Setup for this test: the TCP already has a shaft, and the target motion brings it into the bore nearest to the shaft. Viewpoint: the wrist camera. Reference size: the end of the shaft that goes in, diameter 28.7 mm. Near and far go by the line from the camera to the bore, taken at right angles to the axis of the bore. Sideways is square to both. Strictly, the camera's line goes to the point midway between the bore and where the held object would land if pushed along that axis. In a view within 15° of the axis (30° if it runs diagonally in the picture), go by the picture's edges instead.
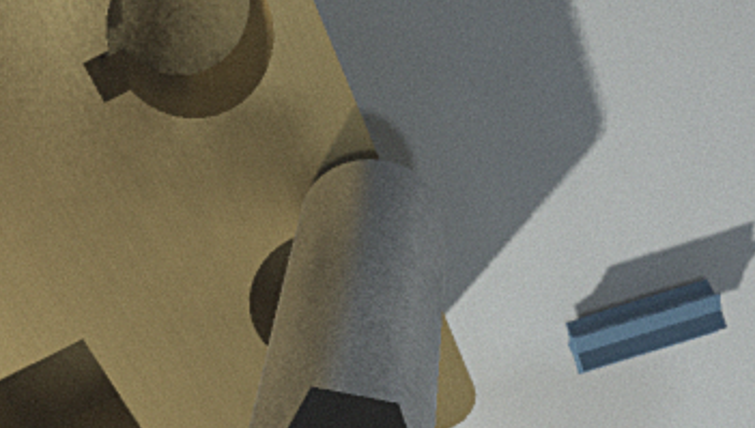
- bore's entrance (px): (321, 300)
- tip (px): (373, 227)
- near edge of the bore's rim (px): (287, 240)
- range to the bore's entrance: 23.6 cm
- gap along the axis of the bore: 5.2 mm
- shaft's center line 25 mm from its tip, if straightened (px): (405, 277)
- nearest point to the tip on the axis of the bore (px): (326, 310)
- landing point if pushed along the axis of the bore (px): (367, 217)
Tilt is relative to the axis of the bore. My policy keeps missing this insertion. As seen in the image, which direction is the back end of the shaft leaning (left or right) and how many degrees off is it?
Left, 20.4 degrees
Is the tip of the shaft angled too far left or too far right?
Too far right
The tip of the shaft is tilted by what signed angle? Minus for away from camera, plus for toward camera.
+2.8°
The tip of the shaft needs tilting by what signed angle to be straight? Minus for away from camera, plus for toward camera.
-2.8°
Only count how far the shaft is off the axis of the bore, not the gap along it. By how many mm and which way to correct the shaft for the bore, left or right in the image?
15.9 mm left
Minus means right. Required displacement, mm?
15.9 mm
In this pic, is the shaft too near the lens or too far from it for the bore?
Too near
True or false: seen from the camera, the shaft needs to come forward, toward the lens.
False
